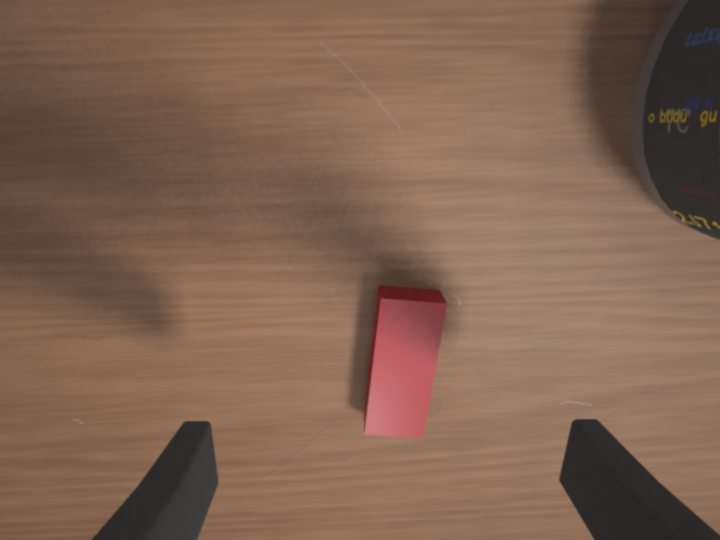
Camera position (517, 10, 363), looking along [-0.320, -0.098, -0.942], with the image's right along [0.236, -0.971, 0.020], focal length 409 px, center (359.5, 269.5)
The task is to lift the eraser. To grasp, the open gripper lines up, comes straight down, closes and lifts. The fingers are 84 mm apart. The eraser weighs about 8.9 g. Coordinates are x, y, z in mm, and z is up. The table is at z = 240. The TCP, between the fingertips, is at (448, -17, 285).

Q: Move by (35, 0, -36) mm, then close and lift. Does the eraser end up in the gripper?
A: No.

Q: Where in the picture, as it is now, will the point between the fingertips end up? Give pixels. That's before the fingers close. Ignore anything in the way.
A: (409, 268)

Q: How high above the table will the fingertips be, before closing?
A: 9 mm
